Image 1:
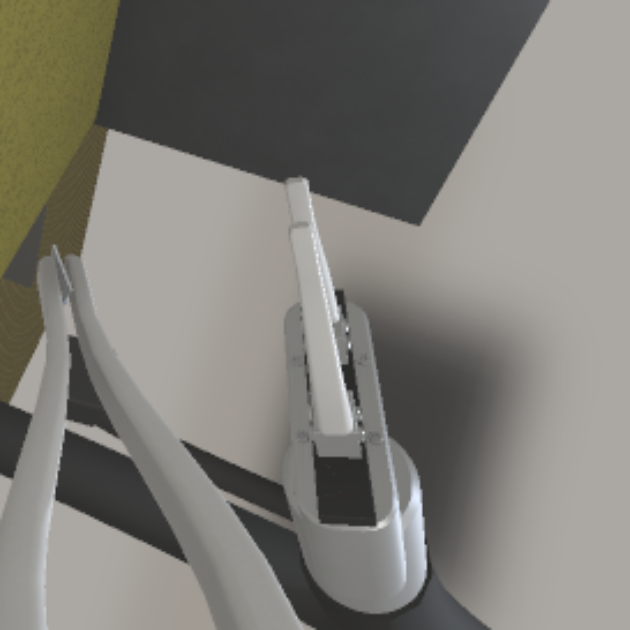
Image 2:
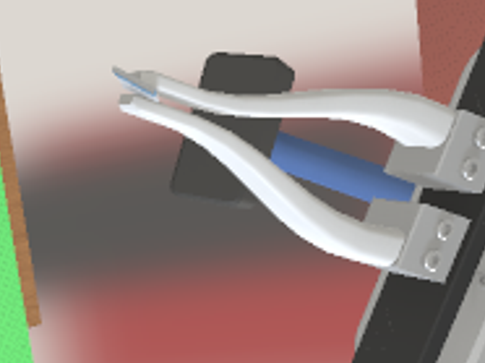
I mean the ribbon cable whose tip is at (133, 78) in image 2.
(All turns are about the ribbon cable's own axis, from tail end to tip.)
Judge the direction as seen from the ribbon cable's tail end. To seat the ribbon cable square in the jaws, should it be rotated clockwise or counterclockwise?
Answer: Clockwise
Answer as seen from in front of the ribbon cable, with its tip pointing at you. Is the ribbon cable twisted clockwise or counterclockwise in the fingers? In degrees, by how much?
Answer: Clockwise, 17°
